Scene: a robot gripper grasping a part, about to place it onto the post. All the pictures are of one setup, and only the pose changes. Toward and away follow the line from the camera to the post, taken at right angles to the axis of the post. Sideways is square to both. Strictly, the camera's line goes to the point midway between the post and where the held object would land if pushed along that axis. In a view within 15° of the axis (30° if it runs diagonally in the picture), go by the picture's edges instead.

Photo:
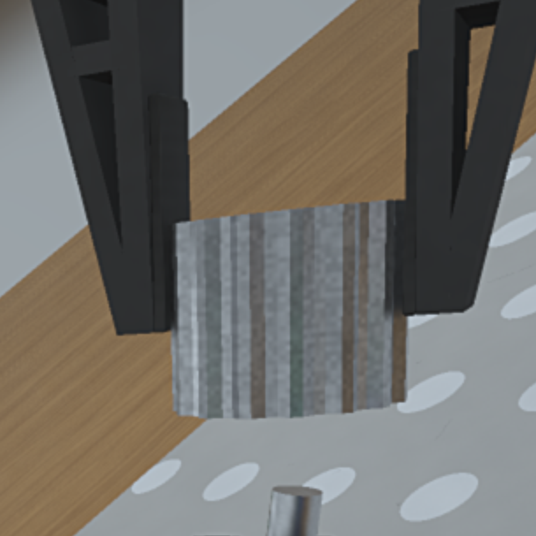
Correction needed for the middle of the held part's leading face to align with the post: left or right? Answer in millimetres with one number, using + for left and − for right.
-2.1

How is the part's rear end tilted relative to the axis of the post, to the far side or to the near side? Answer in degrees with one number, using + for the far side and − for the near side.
2

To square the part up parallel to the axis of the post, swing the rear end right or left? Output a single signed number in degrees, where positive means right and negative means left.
7

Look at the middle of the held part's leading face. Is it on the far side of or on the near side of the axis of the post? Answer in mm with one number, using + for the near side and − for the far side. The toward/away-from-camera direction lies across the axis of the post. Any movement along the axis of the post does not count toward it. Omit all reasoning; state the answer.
-3.4
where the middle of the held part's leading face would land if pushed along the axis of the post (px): (277, 482)

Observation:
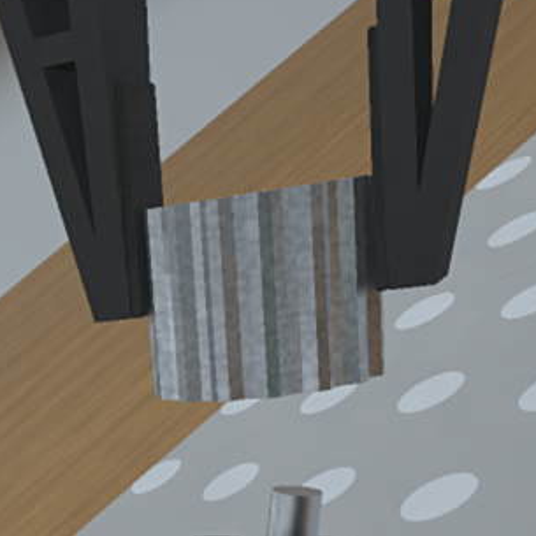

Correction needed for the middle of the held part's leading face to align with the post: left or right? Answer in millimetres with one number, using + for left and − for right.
-4.3

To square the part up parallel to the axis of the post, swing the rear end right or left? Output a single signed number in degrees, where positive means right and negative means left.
9

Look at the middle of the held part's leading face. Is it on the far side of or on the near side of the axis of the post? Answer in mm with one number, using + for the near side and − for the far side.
-4.4
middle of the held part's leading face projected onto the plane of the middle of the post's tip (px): (255, 479)

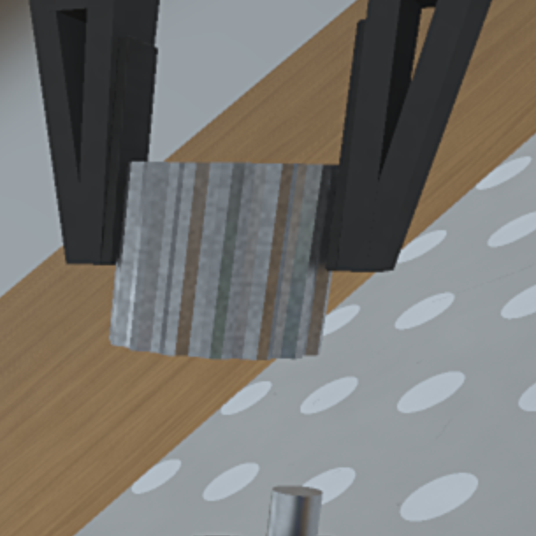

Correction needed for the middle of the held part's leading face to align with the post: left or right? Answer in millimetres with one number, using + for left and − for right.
-10.4

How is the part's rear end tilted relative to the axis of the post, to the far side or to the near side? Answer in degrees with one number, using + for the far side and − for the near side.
-1

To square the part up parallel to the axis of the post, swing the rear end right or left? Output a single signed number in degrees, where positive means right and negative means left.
-1

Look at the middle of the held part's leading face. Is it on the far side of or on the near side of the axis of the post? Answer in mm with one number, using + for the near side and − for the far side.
-13.3
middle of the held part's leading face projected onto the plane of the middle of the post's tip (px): (201, 460)

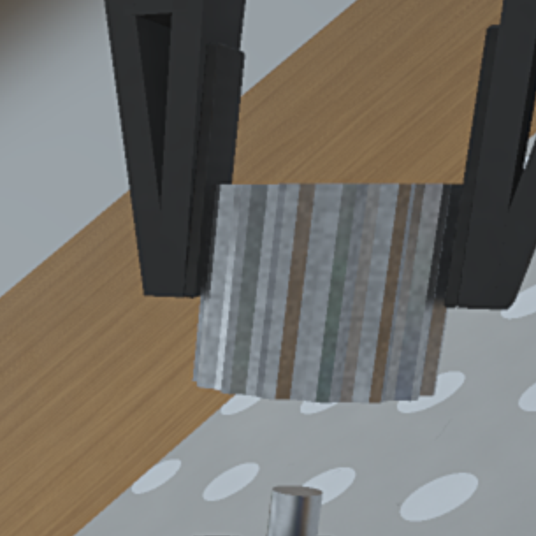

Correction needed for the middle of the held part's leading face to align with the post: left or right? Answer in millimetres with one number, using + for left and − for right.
0.0

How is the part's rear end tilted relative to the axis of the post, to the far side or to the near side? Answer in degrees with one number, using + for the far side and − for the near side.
0

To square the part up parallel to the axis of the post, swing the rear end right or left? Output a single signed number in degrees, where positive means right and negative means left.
0

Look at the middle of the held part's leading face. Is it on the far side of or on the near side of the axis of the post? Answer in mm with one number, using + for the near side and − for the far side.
0.0
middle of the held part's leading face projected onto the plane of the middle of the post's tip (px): (297, 490)

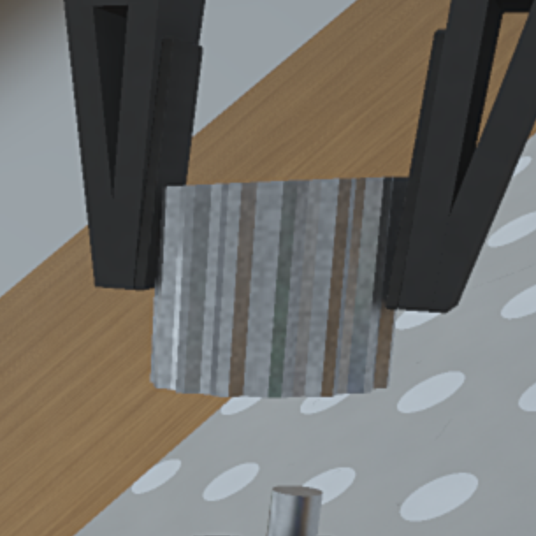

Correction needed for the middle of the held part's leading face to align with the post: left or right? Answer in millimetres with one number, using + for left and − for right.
-4.2

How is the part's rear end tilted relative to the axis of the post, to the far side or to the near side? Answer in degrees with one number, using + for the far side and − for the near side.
0

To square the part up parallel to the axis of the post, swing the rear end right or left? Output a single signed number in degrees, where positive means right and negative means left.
2
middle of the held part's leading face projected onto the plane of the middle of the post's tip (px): (254, 489)

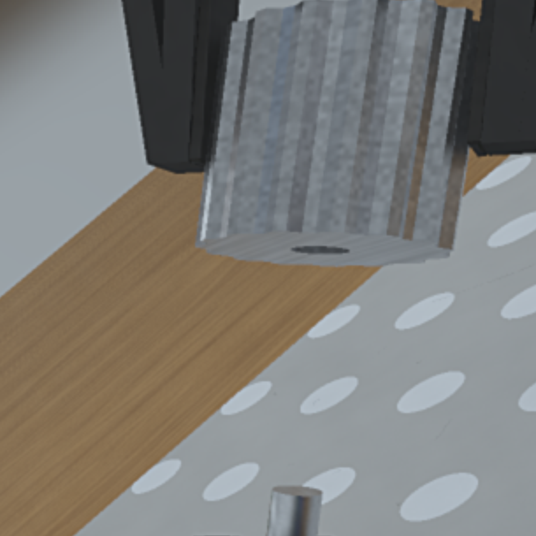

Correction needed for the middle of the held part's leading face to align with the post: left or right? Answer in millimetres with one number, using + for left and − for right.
-0.7

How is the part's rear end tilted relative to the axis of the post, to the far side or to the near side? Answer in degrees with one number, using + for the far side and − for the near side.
10

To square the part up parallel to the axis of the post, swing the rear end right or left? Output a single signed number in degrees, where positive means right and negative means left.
-1

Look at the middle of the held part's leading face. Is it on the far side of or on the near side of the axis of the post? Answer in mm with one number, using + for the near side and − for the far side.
4.3
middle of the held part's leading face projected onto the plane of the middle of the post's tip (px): (289, 498)

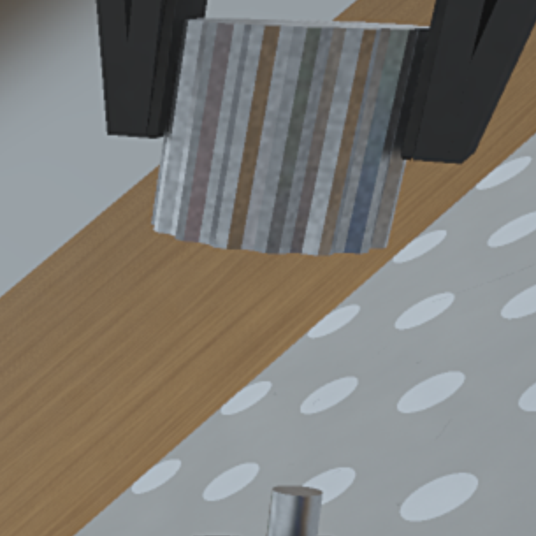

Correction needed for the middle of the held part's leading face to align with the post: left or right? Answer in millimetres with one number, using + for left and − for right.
-5.9

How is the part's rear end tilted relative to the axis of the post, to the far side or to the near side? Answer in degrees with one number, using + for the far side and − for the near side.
-8

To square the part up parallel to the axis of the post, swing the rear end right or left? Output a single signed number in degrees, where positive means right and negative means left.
-4

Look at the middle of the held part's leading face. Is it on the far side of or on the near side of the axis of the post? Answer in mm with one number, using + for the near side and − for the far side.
-3.3
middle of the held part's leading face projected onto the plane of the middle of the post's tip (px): (239, 480)

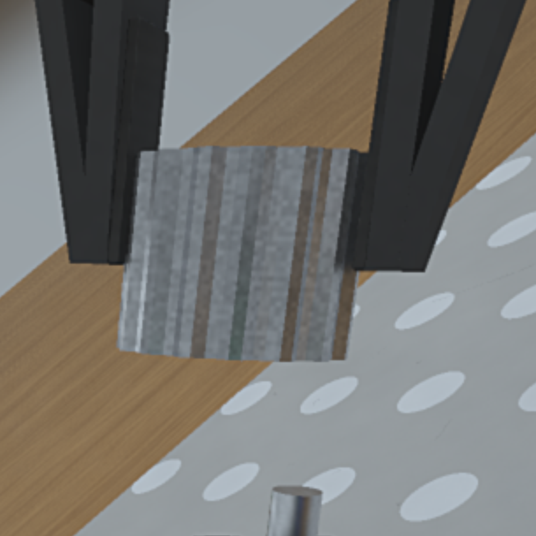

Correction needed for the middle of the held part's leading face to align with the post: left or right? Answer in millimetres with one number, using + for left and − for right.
-8.2

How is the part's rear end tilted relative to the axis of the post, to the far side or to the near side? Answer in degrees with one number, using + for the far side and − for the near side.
3

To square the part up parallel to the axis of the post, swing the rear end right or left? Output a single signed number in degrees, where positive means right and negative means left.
-1

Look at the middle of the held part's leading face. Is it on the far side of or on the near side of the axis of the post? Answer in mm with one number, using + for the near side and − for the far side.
-1.6
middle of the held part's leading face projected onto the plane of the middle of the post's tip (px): (215, 481)
